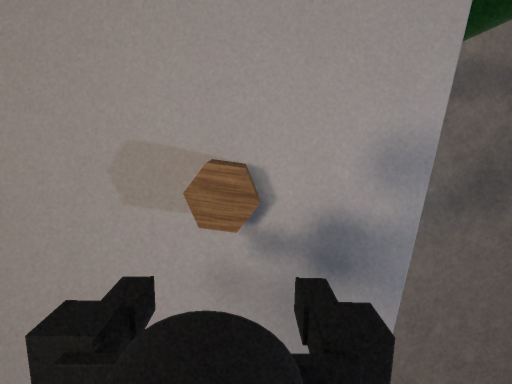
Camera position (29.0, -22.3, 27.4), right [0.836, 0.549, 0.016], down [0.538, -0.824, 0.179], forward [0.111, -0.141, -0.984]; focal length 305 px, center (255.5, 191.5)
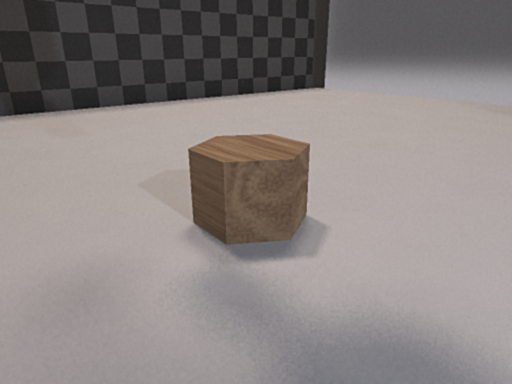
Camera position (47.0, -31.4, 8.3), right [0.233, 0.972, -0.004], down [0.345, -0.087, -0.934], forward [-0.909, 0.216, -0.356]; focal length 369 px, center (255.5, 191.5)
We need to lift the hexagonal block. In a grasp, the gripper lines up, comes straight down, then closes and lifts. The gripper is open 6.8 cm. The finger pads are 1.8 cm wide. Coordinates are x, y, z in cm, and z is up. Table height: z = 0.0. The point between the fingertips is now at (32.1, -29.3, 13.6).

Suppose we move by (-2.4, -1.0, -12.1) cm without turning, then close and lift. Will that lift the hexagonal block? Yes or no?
No

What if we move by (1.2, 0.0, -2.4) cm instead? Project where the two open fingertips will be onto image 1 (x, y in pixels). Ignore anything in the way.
(186, 281) and (305, 282)

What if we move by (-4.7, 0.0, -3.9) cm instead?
(106, 220) and (221, 221)
